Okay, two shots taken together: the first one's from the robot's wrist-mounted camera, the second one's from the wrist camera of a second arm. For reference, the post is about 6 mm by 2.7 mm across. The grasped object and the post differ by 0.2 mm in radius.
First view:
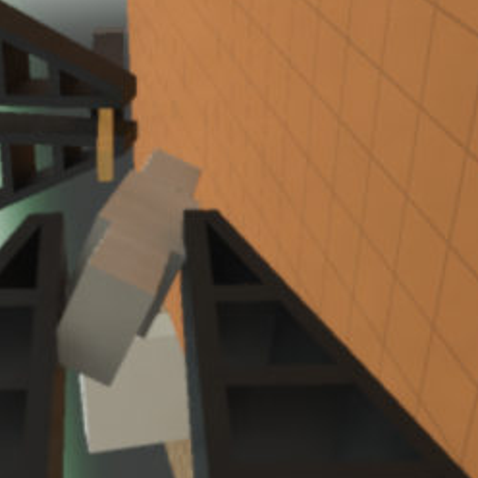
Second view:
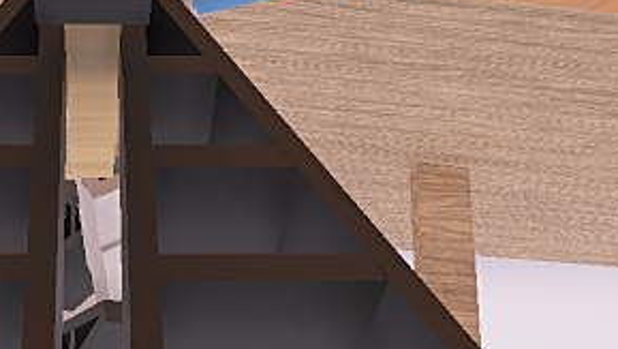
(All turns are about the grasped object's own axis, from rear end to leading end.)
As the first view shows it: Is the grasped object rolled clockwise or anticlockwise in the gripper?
clockwise
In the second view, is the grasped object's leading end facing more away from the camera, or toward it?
toward
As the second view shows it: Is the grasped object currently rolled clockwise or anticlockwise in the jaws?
anticlockwise
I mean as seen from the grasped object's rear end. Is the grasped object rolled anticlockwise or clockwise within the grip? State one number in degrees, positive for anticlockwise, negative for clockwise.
-24.9
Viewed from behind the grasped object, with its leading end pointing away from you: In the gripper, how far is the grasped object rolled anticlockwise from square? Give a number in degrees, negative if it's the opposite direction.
-24.9
